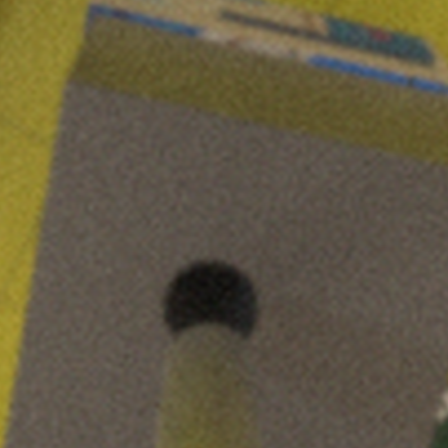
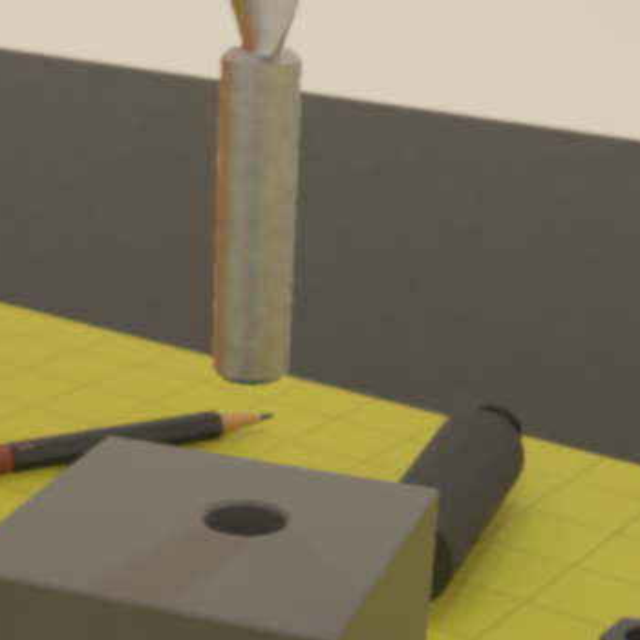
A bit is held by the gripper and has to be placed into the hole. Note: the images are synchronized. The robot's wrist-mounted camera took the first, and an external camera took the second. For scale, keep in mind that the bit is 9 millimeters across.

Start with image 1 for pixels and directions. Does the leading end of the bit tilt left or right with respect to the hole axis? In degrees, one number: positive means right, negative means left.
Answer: 0
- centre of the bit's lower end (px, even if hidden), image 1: [209, 366]
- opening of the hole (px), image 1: [210, 310]
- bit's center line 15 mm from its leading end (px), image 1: [208, 420]
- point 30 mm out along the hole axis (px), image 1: [208, 407]
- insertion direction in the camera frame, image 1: [0.01, -0.46, 0.89]
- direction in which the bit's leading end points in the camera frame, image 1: [0.01, -0.46, 0.89]
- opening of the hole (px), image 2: [245, 517]
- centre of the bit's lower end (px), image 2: [250, 375]
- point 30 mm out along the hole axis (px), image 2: [253, 281]
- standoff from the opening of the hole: 18 mm
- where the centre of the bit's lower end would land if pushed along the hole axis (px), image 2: [245, 517]
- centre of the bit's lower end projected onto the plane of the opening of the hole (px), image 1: [210, 310]
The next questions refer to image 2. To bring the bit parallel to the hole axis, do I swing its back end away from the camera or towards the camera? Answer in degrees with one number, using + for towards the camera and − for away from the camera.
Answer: 0
